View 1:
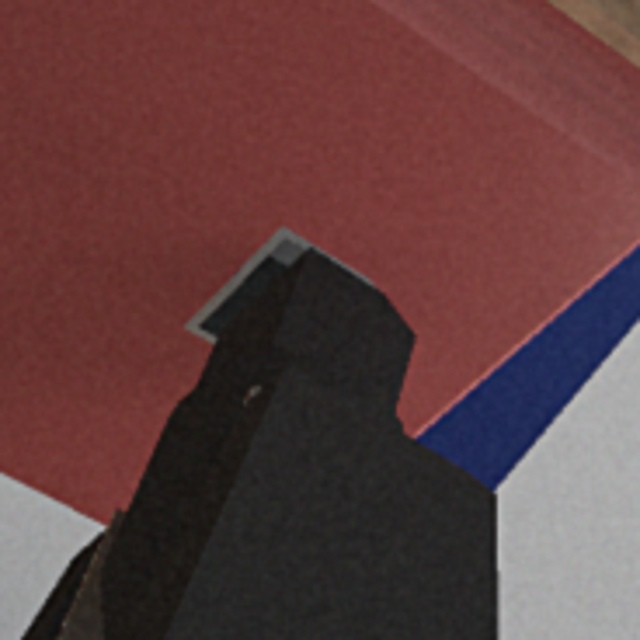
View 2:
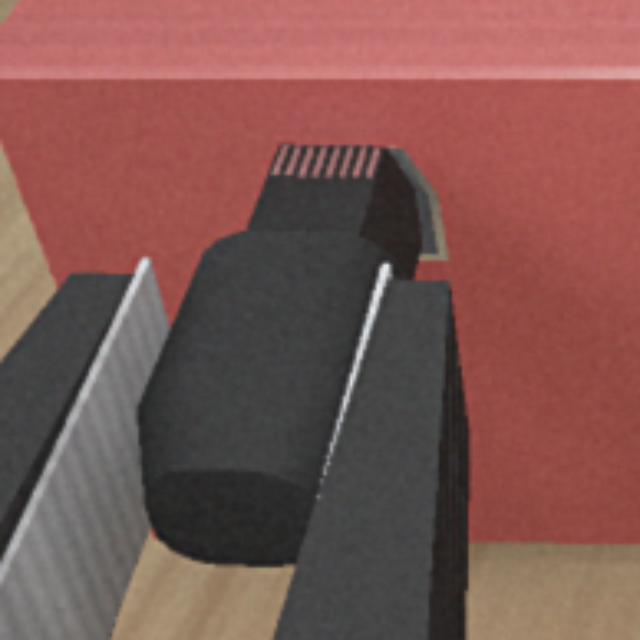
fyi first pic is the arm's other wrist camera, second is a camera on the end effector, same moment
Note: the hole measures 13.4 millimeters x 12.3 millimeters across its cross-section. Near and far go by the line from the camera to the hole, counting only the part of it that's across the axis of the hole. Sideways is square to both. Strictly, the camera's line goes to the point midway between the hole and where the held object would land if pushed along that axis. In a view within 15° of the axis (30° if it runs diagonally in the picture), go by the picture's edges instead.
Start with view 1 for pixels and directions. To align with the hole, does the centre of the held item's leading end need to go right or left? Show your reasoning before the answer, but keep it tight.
Leading end at [325, 325], hole at [304, 320]
Gap along the axis ≈ 0.1 mm
Pushed straight in, it lands at [326, 324]
Its miss has a component of 22.1 px right
Scale that way ≈ 12.31 px/mm
Offset = 22.1 / 12.31 = 1.8 mm
Final answer: Left
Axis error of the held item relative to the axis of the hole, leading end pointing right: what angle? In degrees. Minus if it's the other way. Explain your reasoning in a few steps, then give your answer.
Leading end at [325, 325]
10 mm back along its center line: [292, 418]
If it were straight, that would be at [292, 418]
The difference has a component of 0.0 px right
At about 13.19 px/mm, that's 0.0 / 13.19 = 0.0 mm
Its tail end leans asin(0.0 / 10) = 0° that way
Final answer: 0
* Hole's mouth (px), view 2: [355, 205]
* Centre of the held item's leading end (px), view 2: [342, 193]
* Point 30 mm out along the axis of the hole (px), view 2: [257, 515]
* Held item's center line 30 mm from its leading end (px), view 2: [240, 503]
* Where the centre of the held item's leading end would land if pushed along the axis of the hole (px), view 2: [342, 192]
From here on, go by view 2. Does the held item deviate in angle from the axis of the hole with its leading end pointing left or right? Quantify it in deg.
0°
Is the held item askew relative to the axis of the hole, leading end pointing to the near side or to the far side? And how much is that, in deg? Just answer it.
0°
